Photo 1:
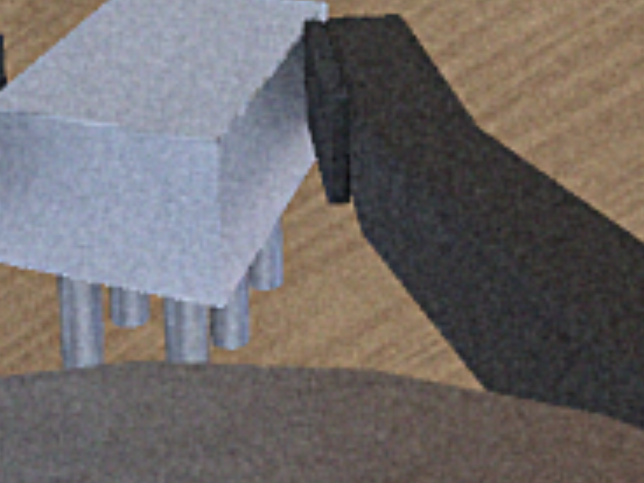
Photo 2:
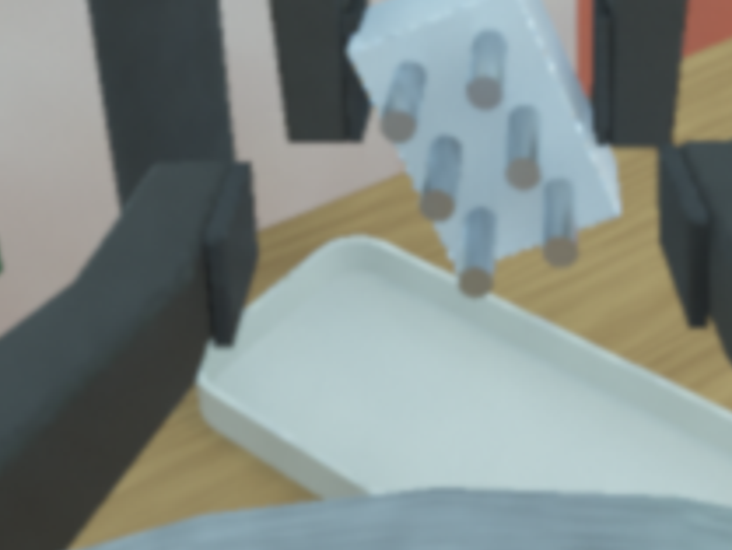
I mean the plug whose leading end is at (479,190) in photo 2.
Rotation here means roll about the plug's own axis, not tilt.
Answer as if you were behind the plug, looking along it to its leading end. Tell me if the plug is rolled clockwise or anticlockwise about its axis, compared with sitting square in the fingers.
Clockwise

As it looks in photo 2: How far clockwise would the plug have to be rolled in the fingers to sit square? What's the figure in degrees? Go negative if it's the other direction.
+23

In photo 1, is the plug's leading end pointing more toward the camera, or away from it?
Away

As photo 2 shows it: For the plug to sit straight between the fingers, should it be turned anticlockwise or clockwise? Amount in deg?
Clockwise, 23°

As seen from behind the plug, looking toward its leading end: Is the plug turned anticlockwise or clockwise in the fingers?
Clockwise
